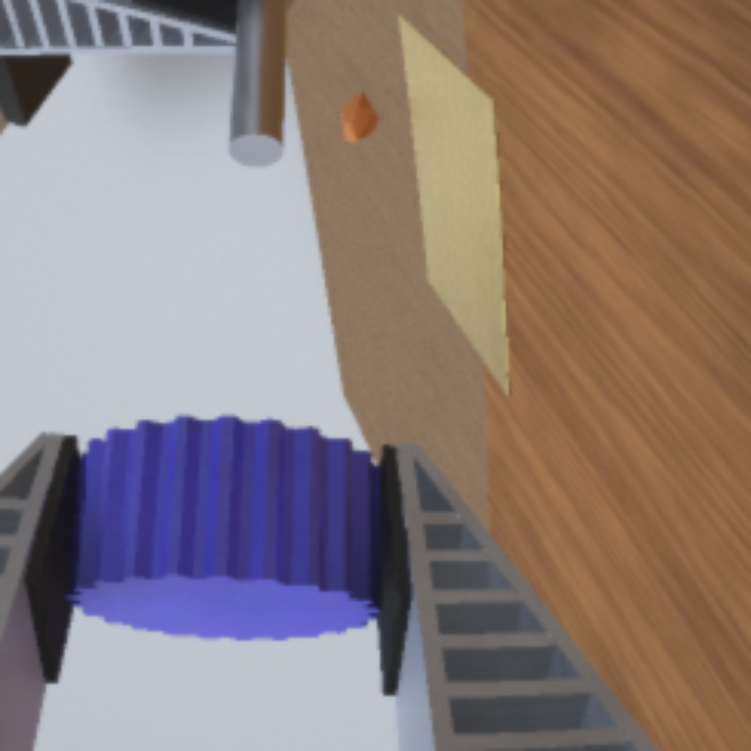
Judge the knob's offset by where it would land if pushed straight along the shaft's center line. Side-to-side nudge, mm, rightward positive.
1.3 mm

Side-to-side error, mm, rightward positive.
-1.3 mm

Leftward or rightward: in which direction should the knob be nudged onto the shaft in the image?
Rightward
